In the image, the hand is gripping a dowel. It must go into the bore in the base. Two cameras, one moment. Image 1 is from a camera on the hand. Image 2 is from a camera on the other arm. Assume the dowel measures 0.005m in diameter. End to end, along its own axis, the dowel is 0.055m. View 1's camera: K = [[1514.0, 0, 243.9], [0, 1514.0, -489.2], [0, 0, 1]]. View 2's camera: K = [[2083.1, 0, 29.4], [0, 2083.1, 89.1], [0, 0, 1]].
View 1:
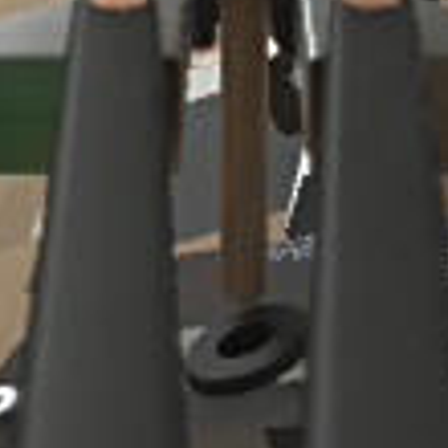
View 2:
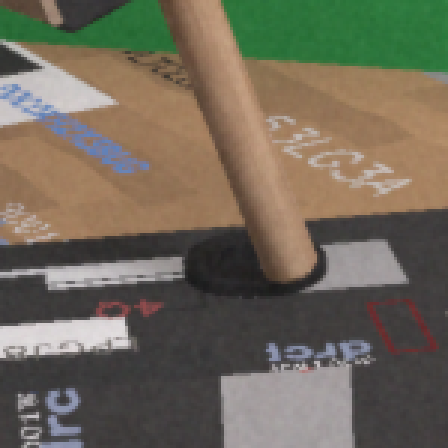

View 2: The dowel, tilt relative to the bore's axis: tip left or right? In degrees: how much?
16.3 deg right
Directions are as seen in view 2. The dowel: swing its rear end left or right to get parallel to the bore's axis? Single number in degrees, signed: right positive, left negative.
16.3
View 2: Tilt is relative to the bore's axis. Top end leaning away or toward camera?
toward
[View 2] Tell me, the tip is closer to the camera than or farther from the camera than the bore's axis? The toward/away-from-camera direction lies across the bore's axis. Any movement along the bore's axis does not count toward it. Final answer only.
Closer
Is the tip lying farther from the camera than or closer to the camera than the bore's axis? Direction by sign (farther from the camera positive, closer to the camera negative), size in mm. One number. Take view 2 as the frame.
-7
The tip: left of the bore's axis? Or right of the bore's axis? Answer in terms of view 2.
Right
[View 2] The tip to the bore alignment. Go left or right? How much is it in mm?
4 mm left
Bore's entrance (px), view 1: (245, 339)
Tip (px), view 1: (244, 296)
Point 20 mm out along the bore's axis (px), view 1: (185, 150)
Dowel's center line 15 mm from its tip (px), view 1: (244, 156)
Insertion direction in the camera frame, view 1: [0.31, 0.95, -0.03]
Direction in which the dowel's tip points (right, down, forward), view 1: [0.00, 1.00, 0.00]
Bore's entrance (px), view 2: (253, 254)
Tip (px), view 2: (293, 272)
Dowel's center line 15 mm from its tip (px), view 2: (240, 133)
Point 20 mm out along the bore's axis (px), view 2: (244, 52)
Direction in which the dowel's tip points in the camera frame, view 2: [0.36, 0.86, 0.36]
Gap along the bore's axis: 1 mm
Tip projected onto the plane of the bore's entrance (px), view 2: (293, 279)
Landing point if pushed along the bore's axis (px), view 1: (246, 302)
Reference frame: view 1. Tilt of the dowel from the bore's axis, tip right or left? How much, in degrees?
17.4 deg left
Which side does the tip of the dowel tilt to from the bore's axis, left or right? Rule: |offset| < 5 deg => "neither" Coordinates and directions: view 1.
Left
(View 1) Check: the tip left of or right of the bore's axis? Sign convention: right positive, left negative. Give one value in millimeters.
1
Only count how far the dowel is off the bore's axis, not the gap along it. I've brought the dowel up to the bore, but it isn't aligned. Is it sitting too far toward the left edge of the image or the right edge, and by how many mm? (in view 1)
The right edge, 1 mm
